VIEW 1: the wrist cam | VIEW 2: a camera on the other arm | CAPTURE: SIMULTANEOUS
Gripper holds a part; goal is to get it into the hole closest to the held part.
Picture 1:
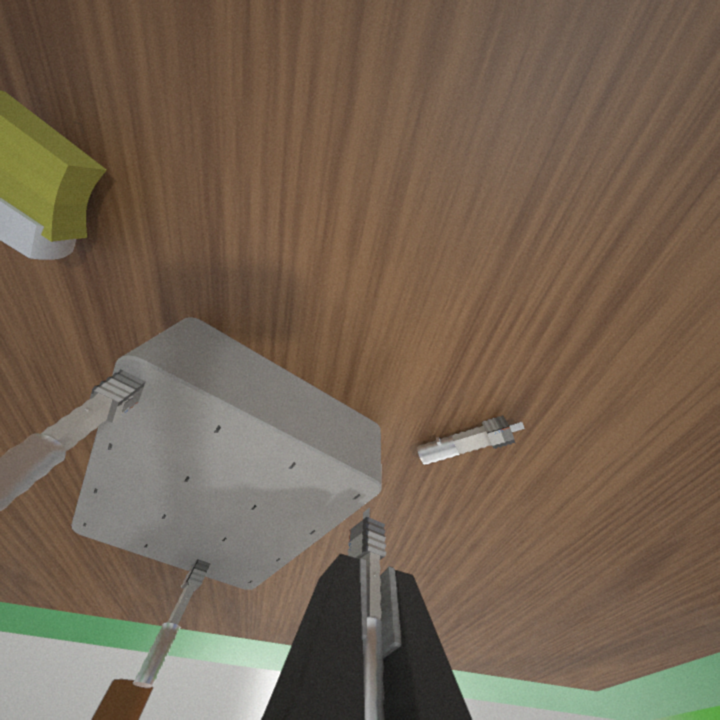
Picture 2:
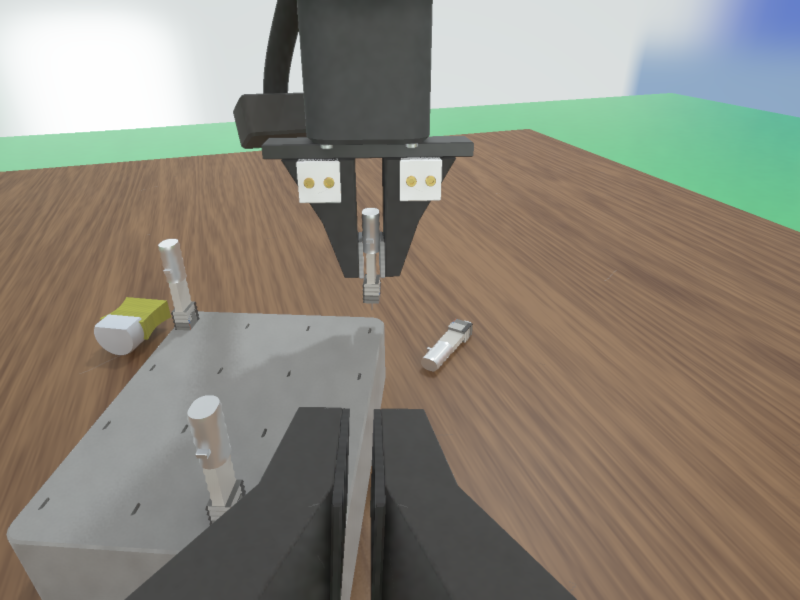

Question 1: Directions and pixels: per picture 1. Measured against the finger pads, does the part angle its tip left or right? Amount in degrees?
0 degrees

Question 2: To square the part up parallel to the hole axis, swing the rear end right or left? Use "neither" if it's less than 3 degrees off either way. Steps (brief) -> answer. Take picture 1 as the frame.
Tip at [367, 510]
30 mm back along its center line: [365, 616]
If it were straight, that would be at [363, 616]
The difference has a component of 1.6 px right
At about 3.58 px/mm, that's 1.6 / 3.58 = 0.4 mm
Its rear end leans asin(0.4 / 30) = 1° that way, so its tip points left
Answer: neither

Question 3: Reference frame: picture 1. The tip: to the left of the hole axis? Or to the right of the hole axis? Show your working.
Tip at [367, 510], hole at [356, 497]
Gap along the axis ≈ 8.5 mm
Pushed straight in, it lands at [367, 489]
Its miss has a component of 10.6 px right
Scale that way ≈ 2.45 px/mm
Offset = 10.6 / 2.45 = 4.3 mm
Answer: Right

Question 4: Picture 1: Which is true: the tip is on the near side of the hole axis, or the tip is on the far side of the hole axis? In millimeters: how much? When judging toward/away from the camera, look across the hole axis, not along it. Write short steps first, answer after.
Picture 1: tip at [367, 510], hole at [356, 497]
Picture 2: tip at [372, 308], hole at [369, 330]
Let g be the gap along the axis, d the offset away from picture 1's camera, and s the offset to the right in picture 1
s ≈ 4.3 mm
In picture 1 it looks 4.2 mm out along the axis: 0.84 g + 0.54 d - 0.01 s = 4.2
In picture 2 it looks 10.8 mm out along the axis: 0.84 g - 0.49 d + 0.23 s = 10.8
Solving: g = 8.5 mm, d = -5.4 mm
Answer: Near side, 5.4 mm
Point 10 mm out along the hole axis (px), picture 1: [355, 521]
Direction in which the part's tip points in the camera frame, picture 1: [0.04, -0.51, 0.86]
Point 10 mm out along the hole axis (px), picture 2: [369, 312]
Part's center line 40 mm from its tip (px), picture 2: [370, 231]
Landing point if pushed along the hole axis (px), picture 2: [372, 323]
